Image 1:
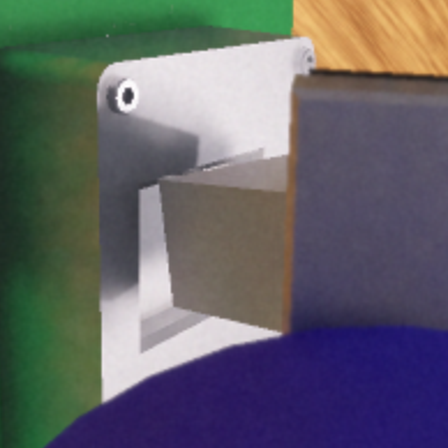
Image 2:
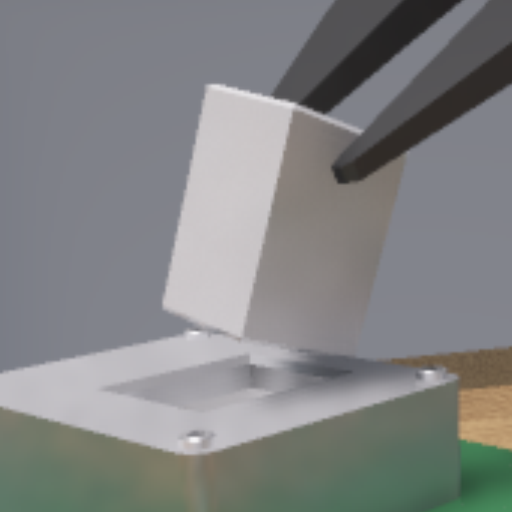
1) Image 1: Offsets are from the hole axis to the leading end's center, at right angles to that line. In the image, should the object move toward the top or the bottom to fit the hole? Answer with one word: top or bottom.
bottom

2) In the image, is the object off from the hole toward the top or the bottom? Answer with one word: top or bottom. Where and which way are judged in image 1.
top

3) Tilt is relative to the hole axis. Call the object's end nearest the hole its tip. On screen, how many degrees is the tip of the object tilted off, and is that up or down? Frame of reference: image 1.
2.5°, down

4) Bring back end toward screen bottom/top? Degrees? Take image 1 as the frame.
Toward screen bottom, 2.5°

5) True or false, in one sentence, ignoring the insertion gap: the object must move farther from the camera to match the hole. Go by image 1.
True, it must move farther from the camera.

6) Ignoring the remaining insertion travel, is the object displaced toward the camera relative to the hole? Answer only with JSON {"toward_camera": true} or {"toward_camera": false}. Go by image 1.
{"toward_camera": true}

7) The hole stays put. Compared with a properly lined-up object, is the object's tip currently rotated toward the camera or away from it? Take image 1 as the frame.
The tip is rotated 18.5° away from the camera.
